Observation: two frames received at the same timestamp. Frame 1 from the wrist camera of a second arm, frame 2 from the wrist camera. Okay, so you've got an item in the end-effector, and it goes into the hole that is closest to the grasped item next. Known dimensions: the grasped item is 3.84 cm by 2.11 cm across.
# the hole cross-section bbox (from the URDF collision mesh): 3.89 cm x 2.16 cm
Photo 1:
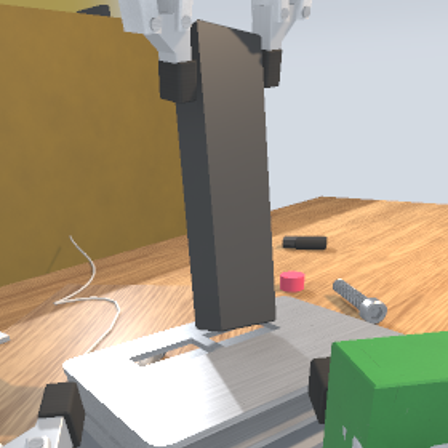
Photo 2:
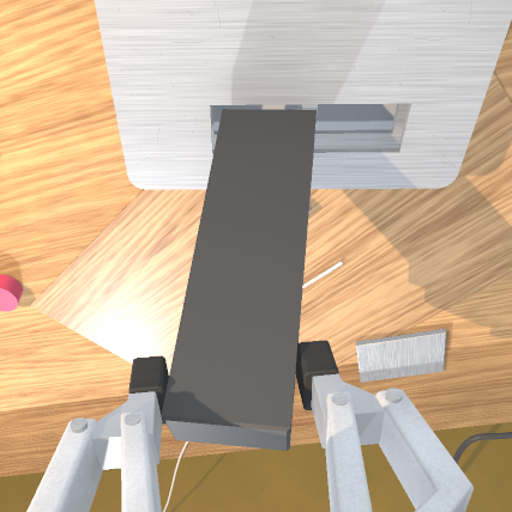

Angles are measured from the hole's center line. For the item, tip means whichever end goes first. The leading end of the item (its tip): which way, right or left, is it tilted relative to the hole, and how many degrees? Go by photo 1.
Right, 4°
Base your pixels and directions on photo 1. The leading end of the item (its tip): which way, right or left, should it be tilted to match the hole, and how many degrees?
Left, 4°
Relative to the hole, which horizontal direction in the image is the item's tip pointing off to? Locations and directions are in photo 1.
Right
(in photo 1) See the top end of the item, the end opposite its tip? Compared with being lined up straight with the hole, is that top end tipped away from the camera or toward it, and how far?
Away from the camera, 14 degrees.
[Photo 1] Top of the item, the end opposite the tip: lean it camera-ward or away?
Camera-ward
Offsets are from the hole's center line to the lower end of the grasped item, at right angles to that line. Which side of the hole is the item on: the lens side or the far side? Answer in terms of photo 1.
the lens side
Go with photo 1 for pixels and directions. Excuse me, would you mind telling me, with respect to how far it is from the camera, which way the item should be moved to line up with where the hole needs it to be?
Farther from the camera
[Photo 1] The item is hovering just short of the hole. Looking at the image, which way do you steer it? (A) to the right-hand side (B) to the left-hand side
A
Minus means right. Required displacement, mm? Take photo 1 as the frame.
-2.8 mm
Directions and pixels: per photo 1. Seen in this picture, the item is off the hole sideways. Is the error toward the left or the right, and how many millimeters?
Toward the left, 2.8 mm
